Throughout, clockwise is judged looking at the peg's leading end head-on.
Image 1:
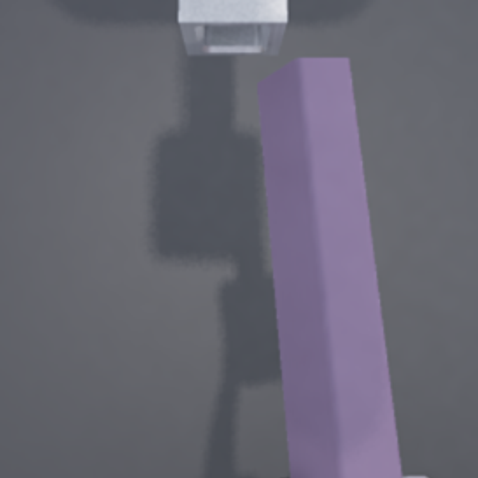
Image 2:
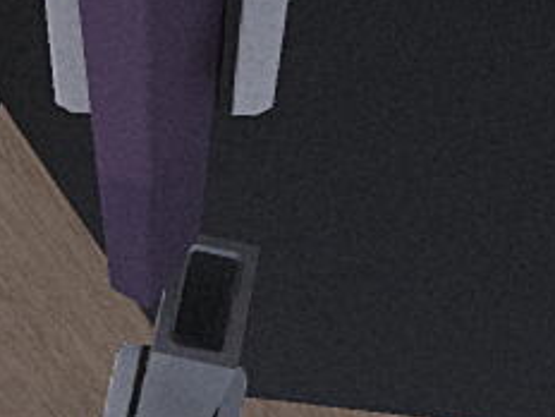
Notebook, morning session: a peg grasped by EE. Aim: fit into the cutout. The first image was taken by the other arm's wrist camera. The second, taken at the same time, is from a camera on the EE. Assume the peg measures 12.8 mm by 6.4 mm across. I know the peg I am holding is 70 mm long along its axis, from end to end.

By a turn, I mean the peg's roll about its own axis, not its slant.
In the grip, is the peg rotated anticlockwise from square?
yes
